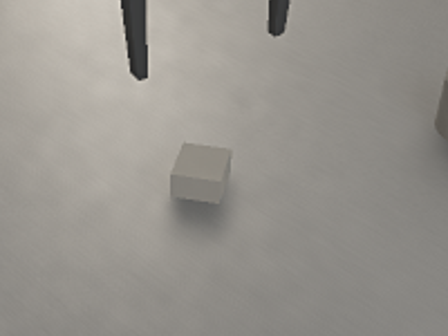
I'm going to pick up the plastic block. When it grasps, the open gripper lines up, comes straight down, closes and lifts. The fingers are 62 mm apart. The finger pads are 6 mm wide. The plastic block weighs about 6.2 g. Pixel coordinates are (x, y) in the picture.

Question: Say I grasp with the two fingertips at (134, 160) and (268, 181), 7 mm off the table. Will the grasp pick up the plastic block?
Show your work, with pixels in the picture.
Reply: Way in: clear.
The fingers overlap it by 5 mm from their tips.
Width at the pads: 22 mm
Once gripped, the pads press on it head-on.
Weight: about 6.2 g
Center of mass: (201, 172), 0 mm horizontally from the middle of where it's gripped
The pads can hold that.
Answer: Yes
